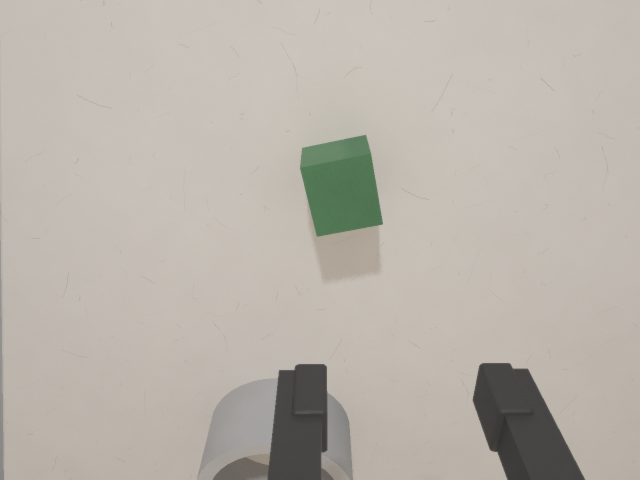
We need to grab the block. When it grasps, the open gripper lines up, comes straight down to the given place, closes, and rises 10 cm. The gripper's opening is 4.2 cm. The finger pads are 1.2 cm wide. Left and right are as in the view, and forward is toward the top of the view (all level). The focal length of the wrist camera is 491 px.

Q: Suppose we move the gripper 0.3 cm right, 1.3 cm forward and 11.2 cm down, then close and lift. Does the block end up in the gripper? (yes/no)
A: no
